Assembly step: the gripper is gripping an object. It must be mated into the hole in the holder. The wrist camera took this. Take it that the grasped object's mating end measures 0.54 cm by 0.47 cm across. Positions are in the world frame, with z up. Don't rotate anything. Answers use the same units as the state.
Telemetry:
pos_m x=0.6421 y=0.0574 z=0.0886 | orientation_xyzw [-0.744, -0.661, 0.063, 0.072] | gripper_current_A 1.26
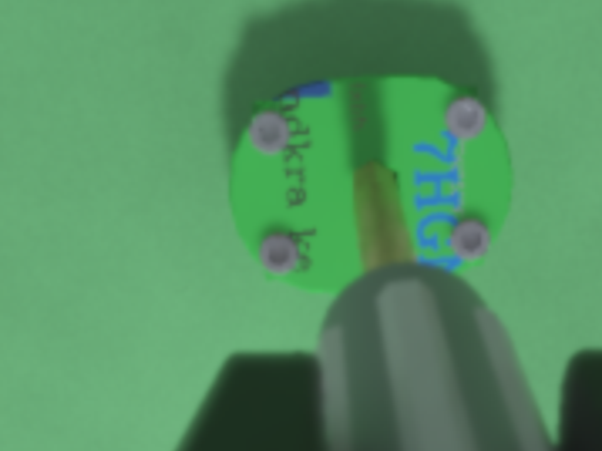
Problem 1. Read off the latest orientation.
[-0.744, -0.661, 0.063, 0.072]
